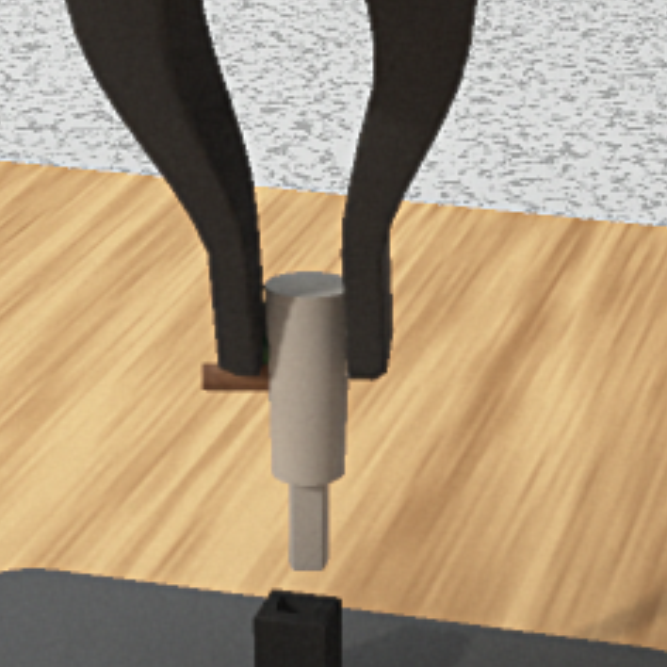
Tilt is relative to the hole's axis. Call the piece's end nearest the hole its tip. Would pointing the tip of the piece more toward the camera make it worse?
Yes
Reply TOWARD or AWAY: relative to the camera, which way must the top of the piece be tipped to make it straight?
TOWARD
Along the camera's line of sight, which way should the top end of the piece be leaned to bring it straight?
Toward the camera
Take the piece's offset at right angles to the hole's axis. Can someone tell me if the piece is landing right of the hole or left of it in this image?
It's landing right of it.
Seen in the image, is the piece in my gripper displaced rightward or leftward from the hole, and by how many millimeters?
Rightward, 1.4 mm
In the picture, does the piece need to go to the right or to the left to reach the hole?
It needs to go to the left.
